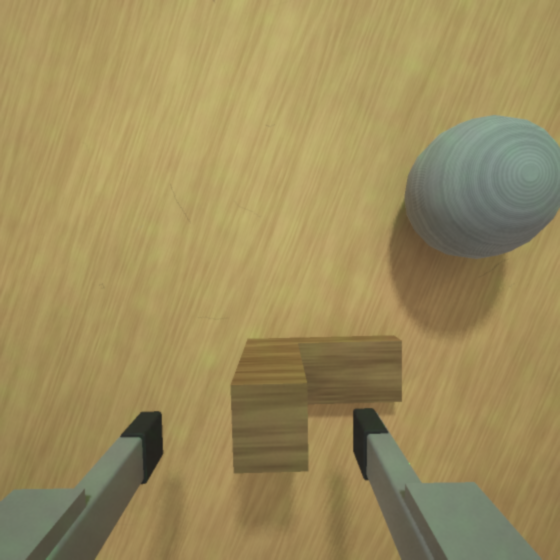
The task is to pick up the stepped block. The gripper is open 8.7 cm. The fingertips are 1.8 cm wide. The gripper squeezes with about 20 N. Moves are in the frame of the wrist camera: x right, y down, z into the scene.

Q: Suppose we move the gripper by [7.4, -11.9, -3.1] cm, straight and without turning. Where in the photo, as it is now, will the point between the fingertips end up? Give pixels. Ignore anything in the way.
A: [457, 142]

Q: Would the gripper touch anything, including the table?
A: No.
